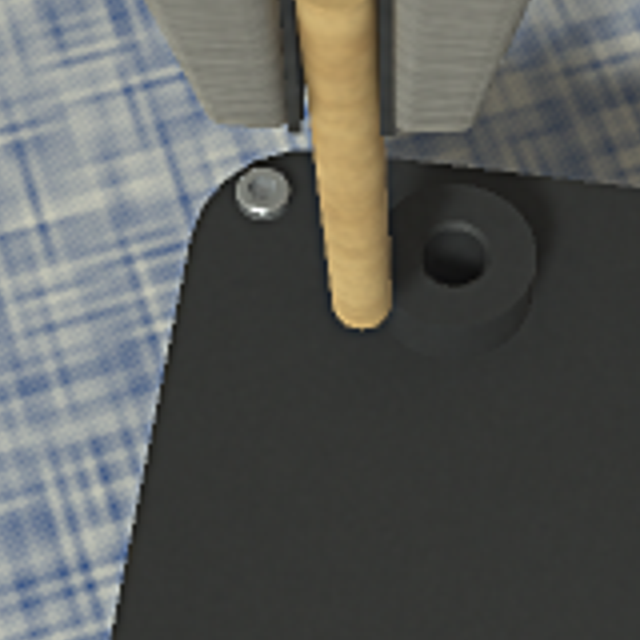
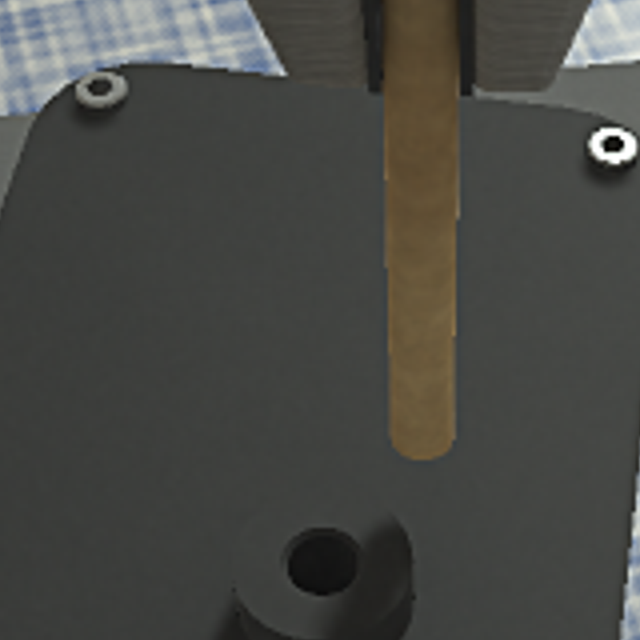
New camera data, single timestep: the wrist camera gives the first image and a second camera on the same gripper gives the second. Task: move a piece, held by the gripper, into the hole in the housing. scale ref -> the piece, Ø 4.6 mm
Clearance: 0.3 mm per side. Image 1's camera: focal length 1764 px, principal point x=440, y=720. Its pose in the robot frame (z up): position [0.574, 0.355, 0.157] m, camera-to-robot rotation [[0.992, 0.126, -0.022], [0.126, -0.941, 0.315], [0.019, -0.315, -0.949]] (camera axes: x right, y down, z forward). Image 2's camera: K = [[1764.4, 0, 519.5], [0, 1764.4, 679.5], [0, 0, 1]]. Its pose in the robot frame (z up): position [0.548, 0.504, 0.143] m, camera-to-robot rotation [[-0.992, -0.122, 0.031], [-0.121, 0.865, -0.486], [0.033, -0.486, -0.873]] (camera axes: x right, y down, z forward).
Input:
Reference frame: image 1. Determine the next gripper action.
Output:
Swing the piece's back end 8° away from the camera, pivoting on its tip. Shift the piece 7 mm right and 8 mm away from the camera. Then slide it straight in.
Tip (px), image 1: x=362, y=301
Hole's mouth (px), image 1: x=454, y=254
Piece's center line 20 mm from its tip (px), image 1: x=351, y=174
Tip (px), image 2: x=422, y=437
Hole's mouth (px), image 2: x=322, y=562
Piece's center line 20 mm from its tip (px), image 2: x=421, y=215
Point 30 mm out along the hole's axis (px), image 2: x=289, y=283
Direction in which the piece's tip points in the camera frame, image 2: [-0.04, 0.60, 0.80]
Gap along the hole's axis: 5 mm
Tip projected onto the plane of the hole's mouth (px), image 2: x=423, y=478
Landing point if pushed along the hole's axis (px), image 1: x=363, y=336

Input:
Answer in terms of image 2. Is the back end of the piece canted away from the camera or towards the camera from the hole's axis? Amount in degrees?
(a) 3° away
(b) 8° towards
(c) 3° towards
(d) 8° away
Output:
d

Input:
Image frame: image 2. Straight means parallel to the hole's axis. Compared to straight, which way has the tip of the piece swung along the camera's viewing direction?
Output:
Toward the camera
